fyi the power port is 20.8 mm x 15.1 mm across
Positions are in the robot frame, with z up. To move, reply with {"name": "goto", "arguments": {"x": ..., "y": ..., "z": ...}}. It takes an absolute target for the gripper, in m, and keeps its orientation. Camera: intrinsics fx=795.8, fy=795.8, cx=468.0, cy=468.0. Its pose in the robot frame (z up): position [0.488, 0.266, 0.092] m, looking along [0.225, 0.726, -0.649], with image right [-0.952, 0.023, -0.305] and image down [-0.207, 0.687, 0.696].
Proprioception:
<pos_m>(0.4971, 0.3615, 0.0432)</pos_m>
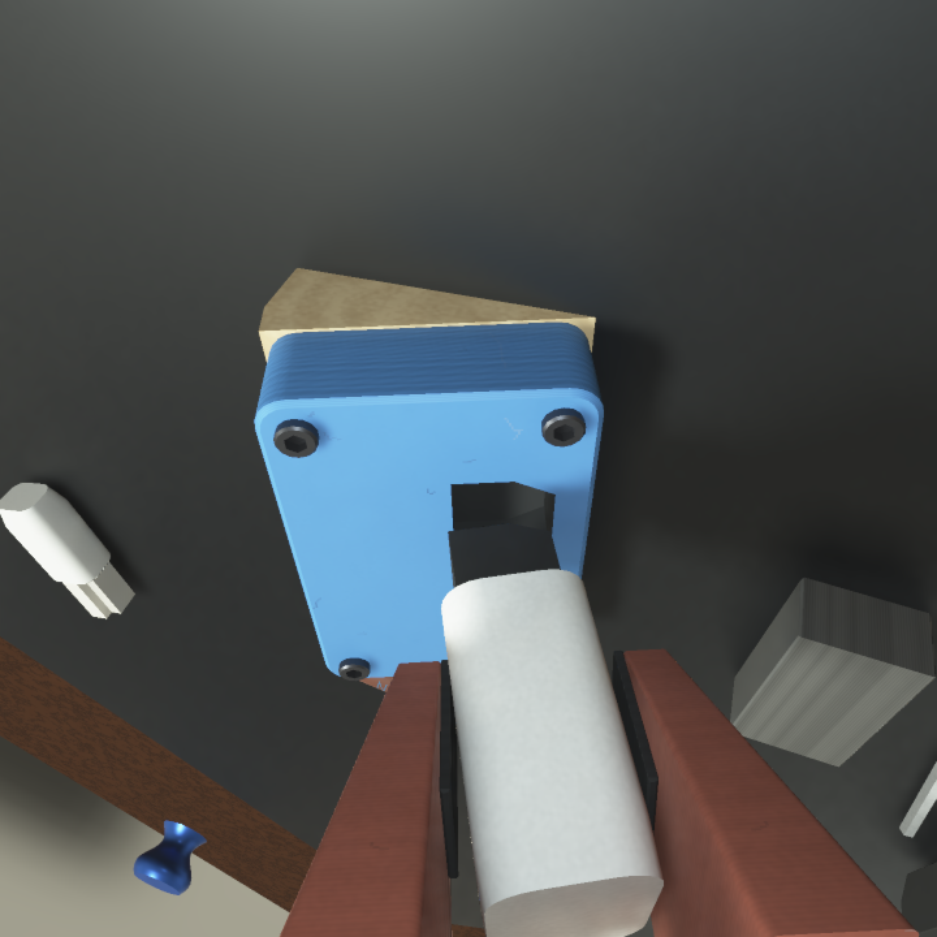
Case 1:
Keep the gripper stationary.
{"name": "goto", "arguments": {"x": 0.4971, "y": 0.3615, "z": 0.0432}}
